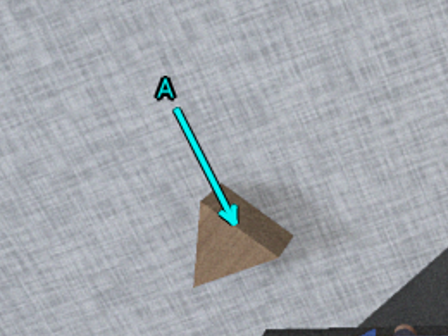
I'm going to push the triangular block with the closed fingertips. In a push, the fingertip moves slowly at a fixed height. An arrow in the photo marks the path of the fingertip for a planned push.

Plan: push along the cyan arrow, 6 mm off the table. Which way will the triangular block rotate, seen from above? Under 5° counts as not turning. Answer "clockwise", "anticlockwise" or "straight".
straight
